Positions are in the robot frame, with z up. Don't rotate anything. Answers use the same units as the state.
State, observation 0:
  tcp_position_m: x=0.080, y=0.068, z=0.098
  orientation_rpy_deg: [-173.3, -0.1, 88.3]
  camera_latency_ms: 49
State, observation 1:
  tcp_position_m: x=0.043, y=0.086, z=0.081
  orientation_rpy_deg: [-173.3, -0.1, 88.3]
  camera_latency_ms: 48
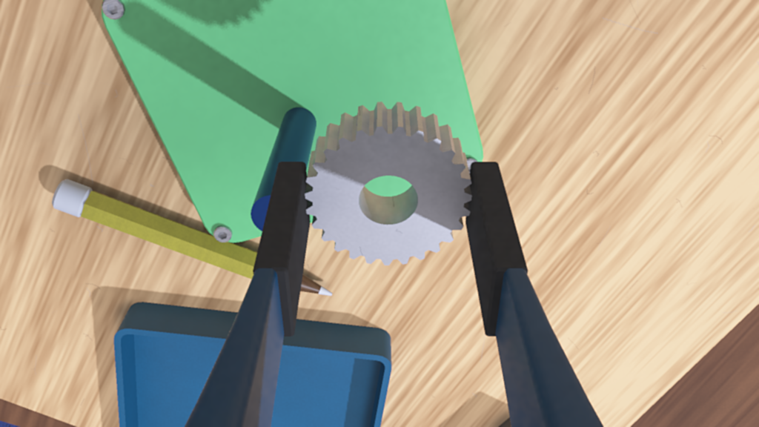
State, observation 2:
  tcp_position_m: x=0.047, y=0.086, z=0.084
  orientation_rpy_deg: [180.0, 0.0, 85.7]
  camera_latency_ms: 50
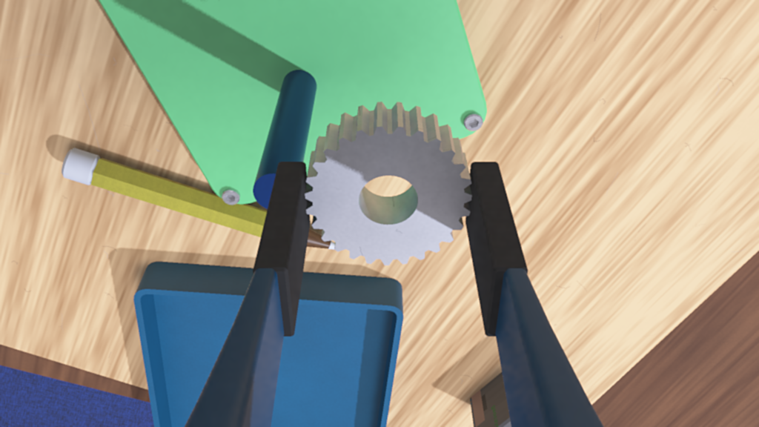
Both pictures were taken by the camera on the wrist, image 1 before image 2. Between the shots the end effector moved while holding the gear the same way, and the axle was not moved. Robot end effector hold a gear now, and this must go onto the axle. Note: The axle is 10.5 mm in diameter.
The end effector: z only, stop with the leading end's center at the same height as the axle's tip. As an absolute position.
x=0.047, y=0.086, z=0.076
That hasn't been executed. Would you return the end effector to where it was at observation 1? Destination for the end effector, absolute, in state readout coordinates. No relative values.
x=0.043, y=0.086, z=0.081
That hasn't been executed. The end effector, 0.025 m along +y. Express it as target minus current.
x=0.000, y=0.025, z=0.000
